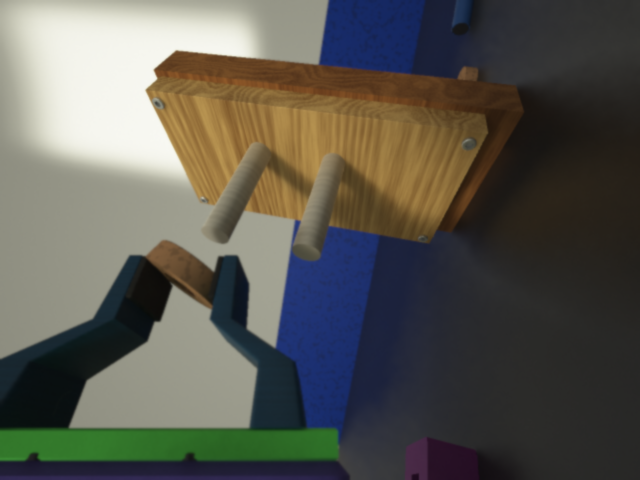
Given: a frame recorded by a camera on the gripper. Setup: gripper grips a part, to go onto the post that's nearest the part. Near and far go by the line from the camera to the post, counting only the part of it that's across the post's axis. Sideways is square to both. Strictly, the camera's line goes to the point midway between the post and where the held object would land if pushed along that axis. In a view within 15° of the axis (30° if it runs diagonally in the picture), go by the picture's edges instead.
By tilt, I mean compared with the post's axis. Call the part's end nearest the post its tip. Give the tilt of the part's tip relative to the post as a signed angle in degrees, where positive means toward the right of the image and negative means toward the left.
+14°
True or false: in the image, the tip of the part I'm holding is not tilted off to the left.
True
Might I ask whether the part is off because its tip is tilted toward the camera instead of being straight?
Yes
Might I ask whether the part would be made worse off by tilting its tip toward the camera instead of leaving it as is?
Yes
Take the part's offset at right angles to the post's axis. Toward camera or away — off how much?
9 mm toward the camera.
